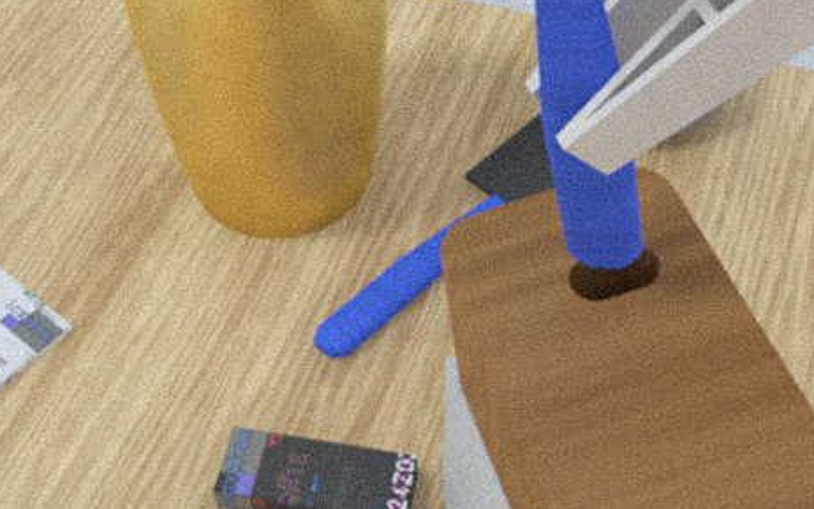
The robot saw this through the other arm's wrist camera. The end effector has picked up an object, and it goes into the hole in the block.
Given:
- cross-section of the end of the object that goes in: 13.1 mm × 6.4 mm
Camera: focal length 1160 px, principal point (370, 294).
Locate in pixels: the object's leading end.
(606, 259)
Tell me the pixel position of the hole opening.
(614, 272)
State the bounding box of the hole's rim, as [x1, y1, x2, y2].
[568, 245, 660, 300]
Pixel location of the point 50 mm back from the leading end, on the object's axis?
(577, 60)
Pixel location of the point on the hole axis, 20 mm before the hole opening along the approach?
(617, 200)
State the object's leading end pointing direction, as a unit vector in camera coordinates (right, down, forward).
[0.25, 0.53, 0.81]
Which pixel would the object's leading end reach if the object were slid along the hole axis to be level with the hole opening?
(605, 275)
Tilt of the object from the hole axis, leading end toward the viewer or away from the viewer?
Away
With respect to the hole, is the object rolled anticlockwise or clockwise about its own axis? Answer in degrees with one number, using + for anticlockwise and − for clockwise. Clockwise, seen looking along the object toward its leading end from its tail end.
-32
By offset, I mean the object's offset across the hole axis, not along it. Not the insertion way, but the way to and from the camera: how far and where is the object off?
1 mm too close to the camera
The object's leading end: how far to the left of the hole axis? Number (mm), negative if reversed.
1
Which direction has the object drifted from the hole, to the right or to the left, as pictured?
It has drifted to the left.
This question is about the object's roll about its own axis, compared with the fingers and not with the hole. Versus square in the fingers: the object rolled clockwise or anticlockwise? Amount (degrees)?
Clockwise, 32 degrees
